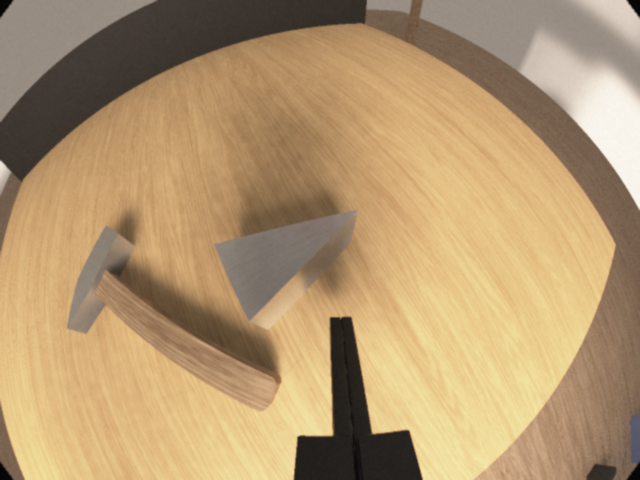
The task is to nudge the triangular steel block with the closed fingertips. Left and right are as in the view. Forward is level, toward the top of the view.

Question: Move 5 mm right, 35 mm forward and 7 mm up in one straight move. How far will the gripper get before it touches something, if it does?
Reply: All the way

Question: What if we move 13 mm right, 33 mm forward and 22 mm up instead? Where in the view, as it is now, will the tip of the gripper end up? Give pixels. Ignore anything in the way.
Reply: (365, 253)
